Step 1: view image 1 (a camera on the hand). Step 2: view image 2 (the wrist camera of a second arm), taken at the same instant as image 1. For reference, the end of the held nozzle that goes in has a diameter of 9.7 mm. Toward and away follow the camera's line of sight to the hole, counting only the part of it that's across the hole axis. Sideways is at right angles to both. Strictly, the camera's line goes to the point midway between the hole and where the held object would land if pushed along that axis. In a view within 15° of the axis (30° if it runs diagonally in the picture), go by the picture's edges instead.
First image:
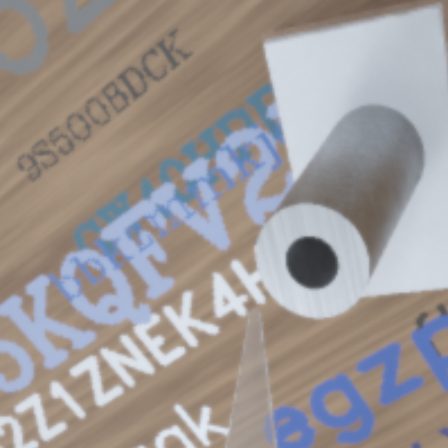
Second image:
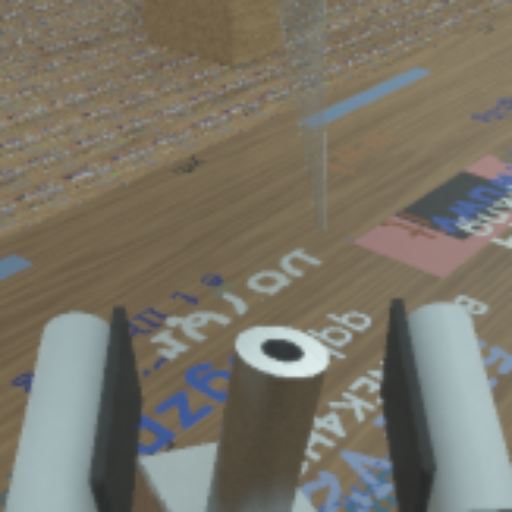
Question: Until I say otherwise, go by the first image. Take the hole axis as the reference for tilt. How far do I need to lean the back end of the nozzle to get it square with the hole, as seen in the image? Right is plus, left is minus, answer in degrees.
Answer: -16°

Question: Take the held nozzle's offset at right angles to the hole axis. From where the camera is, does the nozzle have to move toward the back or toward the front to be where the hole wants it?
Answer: back

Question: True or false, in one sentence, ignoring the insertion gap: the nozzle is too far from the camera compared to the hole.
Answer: False, it is not too far from the camera.
